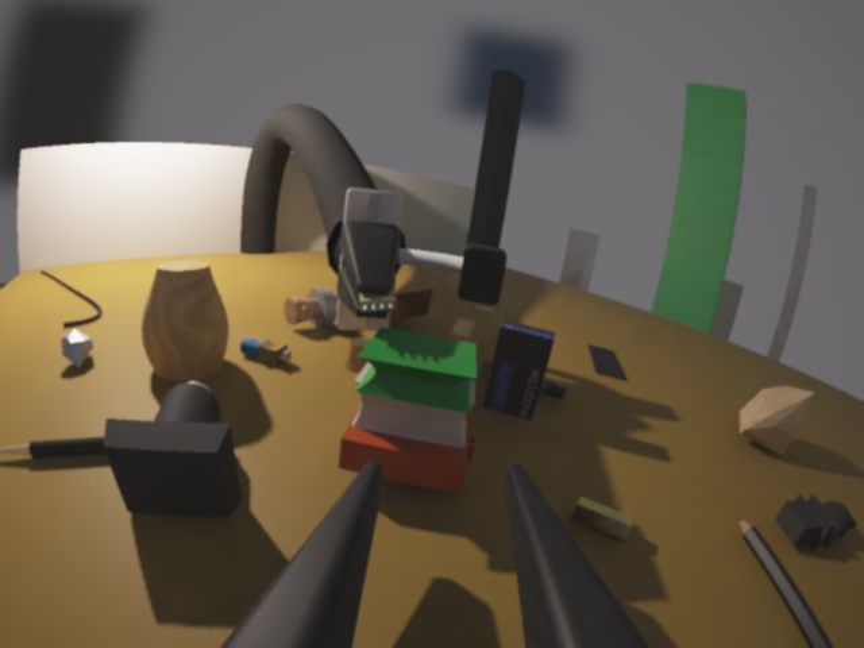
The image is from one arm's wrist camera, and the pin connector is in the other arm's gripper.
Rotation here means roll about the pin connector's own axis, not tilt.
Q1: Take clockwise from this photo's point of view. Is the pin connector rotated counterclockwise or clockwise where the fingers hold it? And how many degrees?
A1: Counterclockwise, 8 degrees
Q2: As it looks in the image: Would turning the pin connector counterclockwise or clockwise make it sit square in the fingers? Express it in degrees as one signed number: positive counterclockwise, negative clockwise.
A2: -8
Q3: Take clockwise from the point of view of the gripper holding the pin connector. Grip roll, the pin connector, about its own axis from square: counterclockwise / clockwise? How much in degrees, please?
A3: Clockwise, 8 degrees
